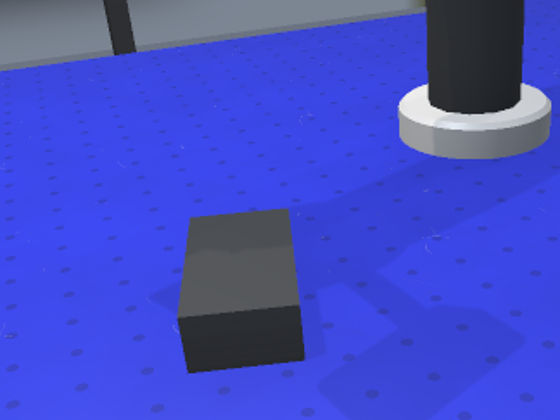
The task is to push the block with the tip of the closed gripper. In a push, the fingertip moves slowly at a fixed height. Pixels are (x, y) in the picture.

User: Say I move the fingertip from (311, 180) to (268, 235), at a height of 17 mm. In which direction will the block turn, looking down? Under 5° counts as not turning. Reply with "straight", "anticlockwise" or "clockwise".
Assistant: straight
